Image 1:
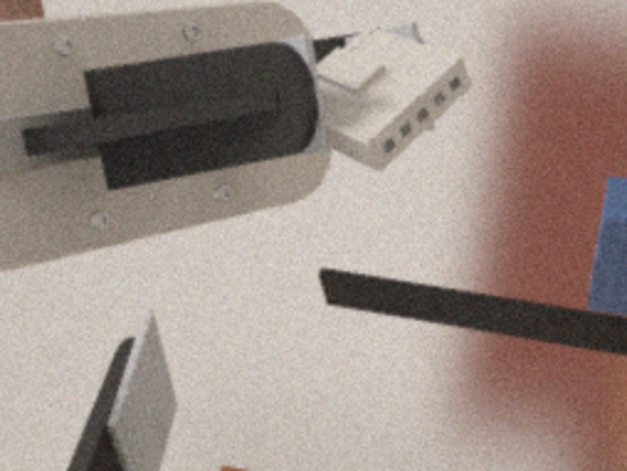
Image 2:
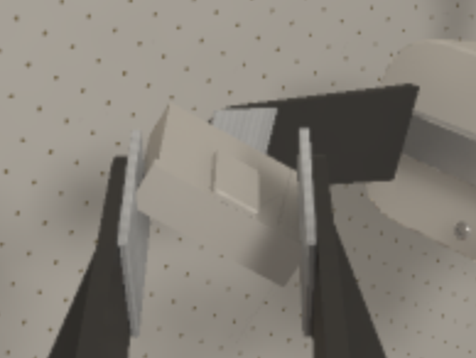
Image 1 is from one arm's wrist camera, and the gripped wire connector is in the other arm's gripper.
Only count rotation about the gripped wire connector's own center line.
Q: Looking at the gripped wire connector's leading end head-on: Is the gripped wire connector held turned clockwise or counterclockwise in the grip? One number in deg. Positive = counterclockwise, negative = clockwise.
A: 31.5
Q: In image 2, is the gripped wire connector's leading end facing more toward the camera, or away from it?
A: Away
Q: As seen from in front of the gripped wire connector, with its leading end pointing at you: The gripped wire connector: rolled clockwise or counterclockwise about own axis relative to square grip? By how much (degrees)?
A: Counterclockwise, 31.5 degrees
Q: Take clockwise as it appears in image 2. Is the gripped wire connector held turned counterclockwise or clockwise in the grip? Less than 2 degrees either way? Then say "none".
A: Clockwise
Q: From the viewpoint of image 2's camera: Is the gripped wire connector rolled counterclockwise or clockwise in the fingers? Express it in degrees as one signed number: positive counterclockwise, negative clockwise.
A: -31.5
